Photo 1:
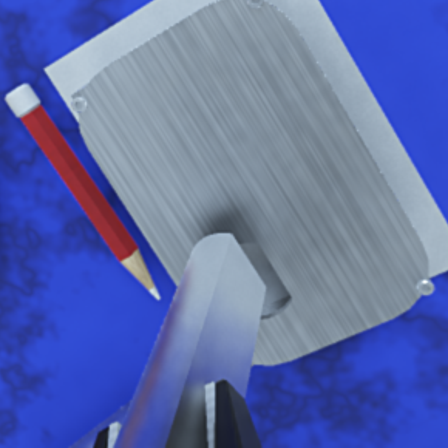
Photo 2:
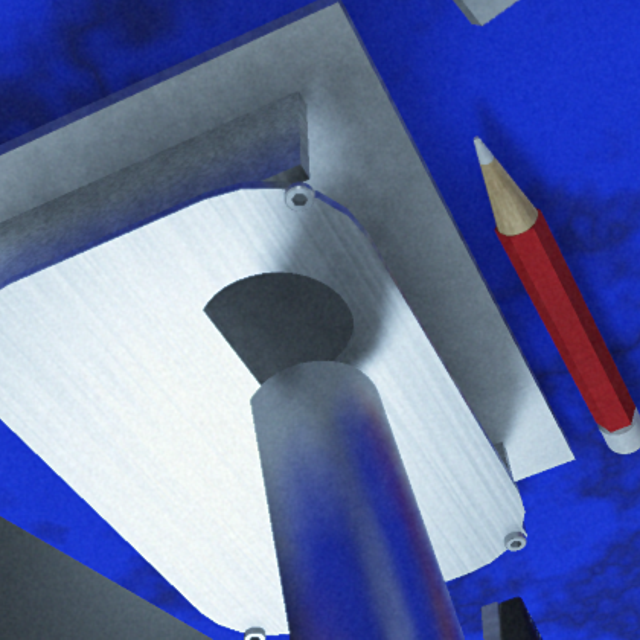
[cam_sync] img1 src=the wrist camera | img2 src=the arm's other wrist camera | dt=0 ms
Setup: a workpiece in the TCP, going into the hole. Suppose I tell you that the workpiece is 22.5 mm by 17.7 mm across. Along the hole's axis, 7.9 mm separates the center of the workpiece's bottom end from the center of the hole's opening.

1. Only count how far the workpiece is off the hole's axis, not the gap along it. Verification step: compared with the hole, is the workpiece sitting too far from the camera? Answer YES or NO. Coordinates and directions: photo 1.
NO
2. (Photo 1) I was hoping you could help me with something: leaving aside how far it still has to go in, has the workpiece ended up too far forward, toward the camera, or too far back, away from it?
forward
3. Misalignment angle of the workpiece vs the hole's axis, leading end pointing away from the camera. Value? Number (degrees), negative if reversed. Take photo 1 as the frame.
-7
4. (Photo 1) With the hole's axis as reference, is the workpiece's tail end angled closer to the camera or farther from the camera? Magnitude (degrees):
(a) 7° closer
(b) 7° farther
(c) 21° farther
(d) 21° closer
b
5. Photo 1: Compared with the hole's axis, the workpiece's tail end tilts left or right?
Left
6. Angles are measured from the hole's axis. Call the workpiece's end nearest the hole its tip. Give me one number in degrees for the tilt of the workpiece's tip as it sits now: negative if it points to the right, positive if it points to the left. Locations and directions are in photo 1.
-7°
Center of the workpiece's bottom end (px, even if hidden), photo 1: [230, 265]
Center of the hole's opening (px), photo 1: [252, 282]
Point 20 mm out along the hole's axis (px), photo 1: [251, 325]
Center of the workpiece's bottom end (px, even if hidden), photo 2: [311, 412]
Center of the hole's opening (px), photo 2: [276, 333]
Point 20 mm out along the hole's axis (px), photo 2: [275, 427]
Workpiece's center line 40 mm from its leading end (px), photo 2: [363, 620]
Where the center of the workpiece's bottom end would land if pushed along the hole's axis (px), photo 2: [310, 377]
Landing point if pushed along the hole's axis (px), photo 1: [231, 250]
